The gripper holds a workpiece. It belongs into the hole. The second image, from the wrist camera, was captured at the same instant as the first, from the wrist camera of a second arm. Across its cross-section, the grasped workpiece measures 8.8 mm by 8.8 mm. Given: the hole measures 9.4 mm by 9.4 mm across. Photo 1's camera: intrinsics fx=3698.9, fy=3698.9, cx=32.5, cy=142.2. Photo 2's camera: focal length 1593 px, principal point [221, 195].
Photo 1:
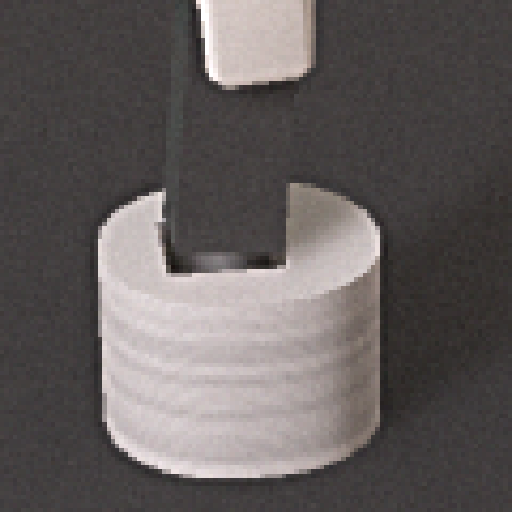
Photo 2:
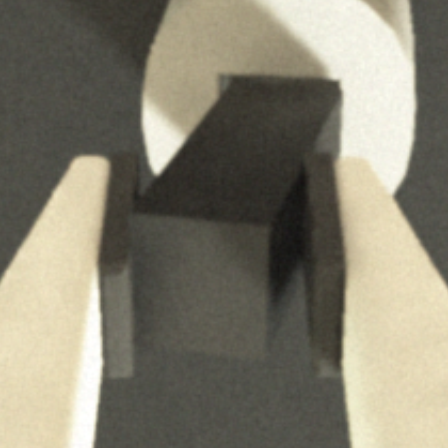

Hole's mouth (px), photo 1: [221, 242]
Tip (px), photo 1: [222, 234]
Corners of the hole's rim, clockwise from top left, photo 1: [157, 220], [270, 211], [287, 265], [170, 274]
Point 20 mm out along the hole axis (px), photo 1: [216, 17]
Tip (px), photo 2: [285, 139]
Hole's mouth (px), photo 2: [277, 133]
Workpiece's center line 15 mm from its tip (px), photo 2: [246, 205]
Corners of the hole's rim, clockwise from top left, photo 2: [218, 75], [338, 80], [334, 190], [217, 185]
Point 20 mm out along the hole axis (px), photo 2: [258, 251]
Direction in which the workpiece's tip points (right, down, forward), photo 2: [0.22, -0.33, 0.92]
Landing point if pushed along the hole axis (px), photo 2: [286, 133]
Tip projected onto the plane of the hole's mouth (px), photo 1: [222, 246]
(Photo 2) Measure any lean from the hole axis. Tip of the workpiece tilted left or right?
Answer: Right
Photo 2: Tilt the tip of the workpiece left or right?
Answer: Left
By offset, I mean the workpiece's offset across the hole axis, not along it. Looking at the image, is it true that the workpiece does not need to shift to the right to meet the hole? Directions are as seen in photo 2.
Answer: Yes
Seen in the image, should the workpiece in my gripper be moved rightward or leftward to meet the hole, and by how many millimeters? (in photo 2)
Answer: Leftward, 0.7 mm
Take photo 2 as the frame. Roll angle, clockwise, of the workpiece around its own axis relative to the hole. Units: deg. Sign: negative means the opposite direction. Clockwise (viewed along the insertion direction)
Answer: 0
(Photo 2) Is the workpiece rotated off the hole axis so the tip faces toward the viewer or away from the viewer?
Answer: Away
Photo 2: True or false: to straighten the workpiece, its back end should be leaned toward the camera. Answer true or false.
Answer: false
